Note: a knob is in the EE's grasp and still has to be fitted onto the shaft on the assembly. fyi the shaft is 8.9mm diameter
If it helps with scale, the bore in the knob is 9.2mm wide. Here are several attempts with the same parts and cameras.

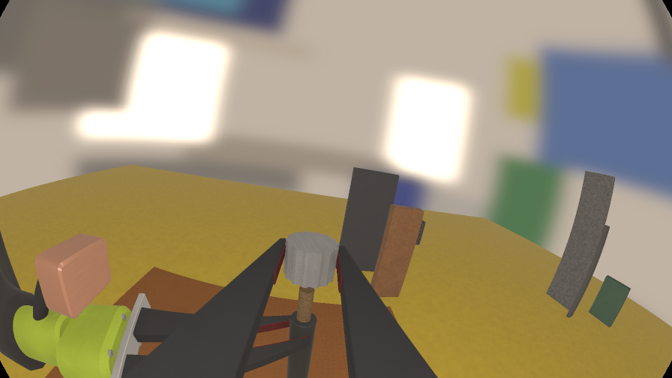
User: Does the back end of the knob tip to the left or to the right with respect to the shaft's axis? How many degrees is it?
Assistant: 0.0°

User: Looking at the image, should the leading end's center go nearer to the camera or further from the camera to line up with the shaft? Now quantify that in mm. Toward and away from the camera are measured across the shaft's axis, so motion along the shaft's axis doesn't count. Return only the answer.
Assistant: 0.0 mm

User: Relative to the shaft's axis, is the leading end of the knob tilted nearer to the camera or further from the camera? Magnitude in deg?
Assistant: 0.0°

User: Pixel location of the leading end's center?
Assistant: (308, 273)

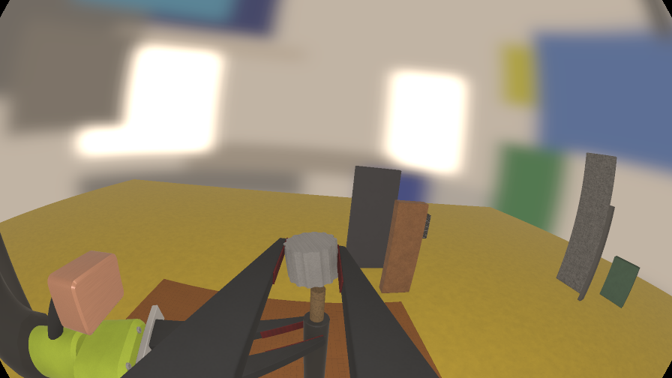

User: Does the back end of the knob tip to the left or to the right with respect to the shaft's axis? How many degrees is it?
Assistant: 7.6° left

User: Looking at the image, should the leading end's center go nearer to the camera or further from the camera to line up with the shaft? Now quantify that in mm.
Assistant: 2.1 mm further

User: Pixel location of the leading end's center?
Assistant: (313, 274)

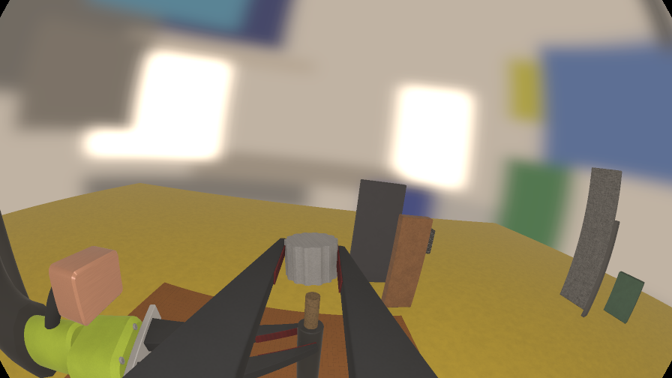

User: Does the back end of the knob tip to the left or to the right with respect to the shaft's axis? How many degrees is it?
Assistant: 5.0° left

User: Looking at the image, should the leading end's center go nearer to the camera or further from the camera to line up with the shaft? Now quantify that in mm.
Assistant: 3.6 mm further

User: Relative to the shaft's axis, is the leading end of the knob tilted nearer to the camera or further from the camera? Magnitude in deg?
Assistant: 3.3° nearer

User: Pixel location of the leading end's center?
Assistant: (311, 273)

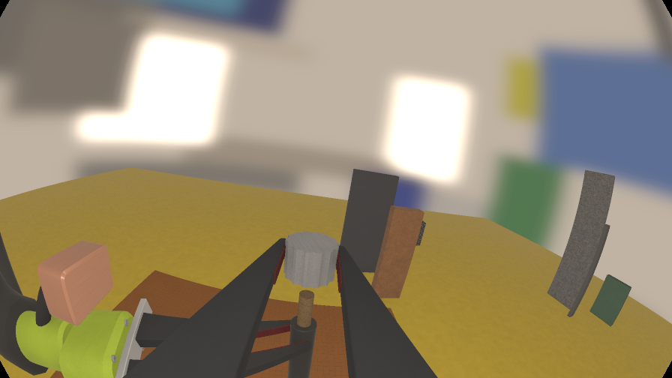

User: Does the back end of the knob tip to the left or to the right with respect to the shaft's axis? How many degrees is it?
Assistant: 0.5° left

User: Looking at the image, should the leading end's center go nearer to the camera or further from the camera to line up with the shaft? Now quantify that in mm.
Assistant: 0.1 mm further

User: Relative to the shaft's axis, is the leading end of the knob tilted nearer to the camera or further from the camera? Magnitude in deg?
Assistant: 0.4° nearer

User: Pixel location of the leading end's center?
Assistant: (309, 273)

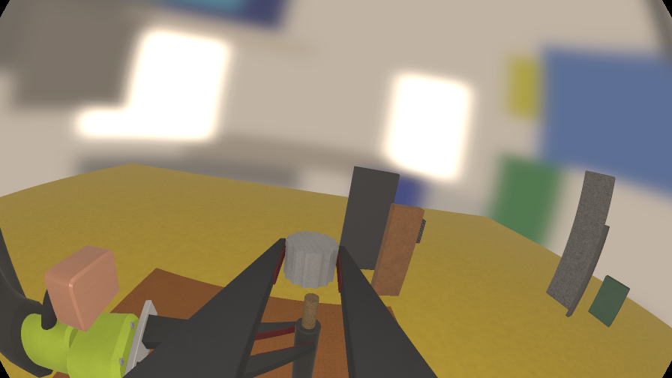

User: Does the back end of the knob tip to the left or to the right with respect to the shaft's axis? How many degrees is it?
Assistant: 0.0°

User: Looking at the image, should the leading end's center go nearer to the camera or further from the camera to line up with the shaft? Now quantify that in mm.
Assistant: 1.6 mm further

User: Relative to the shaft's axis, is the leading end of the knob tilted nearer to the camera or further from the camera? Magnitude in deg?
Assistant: 0.0°

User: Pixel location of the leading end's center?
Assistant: (308, 273)

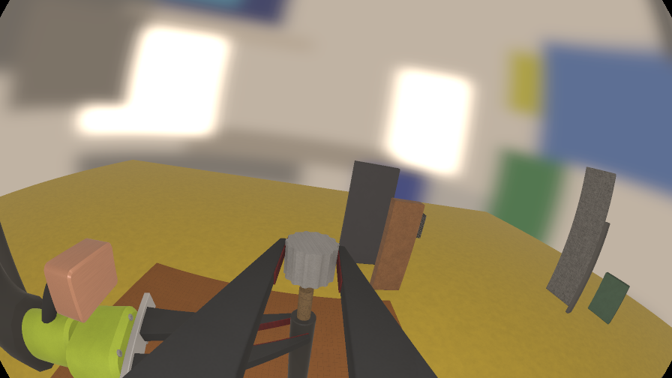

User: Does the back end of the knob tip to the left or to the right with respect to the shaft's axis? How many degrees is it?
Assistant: 0.3° left

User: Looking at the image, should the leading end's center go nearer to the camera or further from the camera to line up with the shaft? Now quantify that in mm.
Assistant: 4.0 mm further

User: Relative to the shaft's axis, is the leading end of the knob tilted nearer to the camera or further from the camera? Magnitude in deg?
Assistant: 0.4° nearer

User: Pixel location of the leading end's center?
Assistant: (309, 273)

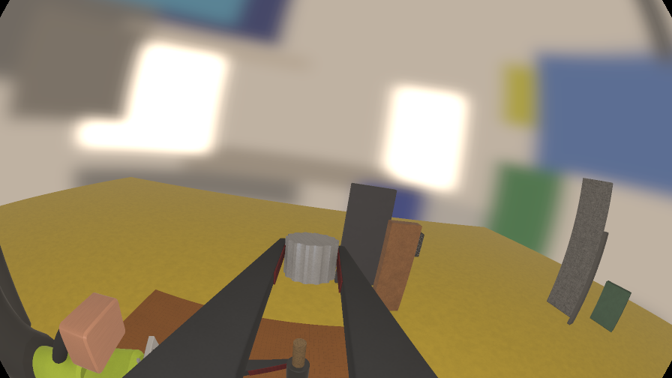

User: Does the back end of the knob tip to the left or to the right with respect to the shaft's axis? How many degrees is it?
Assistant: 1.2° left

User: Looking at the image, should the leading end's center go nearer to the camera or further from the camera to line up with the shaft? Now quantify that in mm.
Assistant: 0.9 mm further

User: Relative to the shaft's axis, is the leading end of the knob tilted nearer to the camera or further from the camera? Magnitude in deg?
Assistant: 6.6° nearer

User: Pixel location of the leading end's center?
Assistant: (309, 273)

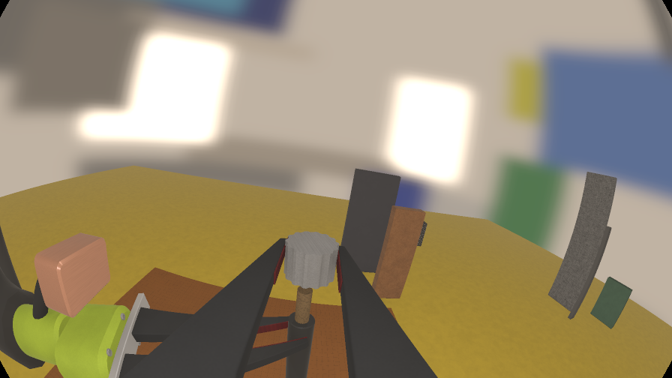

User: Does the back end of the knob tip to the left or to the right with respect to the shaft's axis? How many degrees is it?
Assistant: 1.4° left

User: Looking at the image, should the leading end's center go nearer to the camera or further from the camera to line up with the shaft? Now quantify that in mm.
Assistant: 1.2 mm nearer

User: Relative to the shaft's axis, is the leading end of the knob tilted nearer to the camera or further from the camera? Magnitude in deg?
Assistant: 1.9° further

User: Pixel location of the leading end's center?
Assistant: (309, 273)
